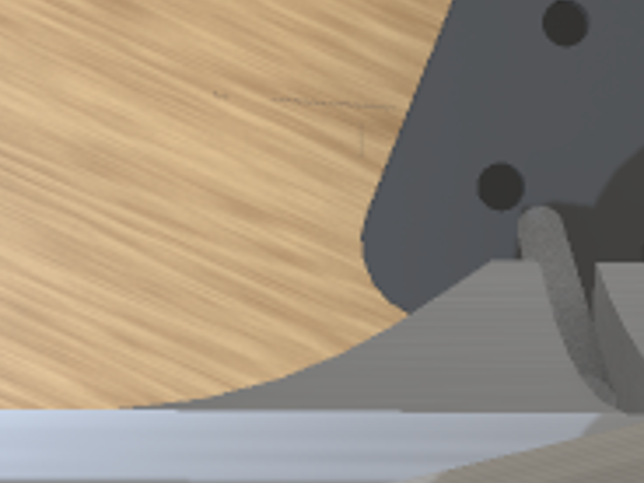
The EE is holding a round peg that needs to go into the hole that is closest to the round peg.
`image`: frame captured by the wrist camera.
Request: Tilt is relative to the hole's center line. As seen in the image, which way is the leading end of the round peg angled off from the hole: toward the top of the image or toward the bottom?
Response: top

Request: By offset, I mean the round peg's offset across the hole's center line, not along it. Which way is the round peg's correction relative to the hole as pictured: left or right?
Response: Left

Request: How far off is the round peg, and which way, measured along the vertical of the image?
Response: 4.6 mm toward the bottom

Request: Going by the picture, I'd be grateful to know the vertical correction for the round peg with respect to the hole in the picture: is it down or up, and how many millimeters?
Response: Up, 4.6 mm

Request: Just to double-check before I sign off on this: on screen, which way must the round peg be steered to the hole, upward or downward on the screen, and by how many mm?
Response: Upward, 4.6 mm

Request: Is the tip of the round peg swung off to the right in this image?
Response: Yes.
